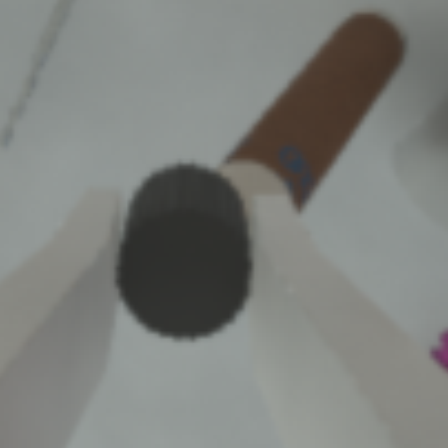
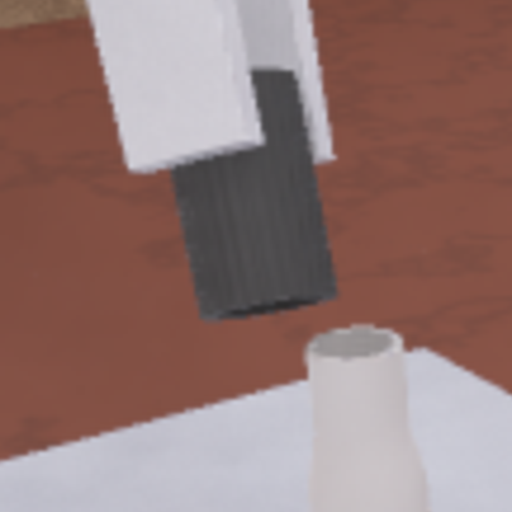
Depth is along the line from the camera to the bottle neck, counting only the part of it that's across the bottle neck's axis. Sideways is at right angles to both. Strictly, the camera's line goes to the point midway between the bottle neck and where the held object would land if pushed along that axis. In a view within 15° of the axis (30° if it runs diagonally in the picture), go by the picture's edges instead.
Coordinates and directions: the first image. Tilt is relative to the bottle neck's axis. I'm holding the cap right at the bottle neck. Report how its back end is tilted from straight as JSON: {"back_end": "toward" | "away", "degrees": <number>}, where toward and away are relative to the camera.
{"back_end": "toward", "degrees": 23}
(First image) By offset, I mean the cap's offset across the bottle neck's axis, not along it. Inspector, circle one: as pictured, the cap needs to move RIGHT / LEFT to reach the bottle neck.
Right
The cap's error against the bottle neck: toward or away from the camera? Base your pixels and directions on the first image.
Toward
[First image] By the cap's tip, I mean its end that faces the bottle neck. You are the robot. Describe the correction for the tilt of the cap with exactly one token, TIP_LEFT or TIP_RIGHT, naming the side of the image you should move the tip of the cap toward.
TIP_RIGHT
